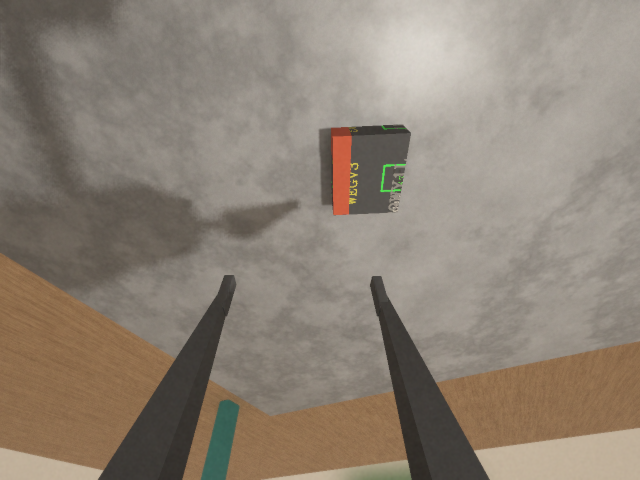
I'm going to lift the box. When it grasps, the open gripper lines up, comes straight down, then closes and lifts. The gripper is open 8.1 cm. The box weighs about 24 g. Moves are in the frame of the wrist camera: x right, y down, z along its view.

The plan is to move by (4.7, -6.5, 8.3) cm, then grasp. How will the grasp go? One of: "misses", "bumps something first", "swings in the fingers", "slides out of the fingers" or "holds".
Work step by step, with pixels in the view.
Open fingertips: (316, 194) and (404, 196)
Their height above the table: 1.4 cm
Way in: clear.
The fingers overlap it by 1.0 cm from their tips.
Width at the pads: 5.9 cm
Once gripped, the pads press on it head-on.
Weight: about 24 g
Center of mass: (366, 172), 2.2 cm horizontally from the middle of where it's gripped
The pads can hold that.
Answer: holds

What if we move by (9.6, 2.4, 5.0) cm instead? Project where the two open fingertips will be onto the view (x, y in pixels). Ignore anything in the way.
(378, 300) and (479, 300)

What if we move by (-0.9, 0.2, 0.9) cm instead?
(226, 280) and (353, 281)
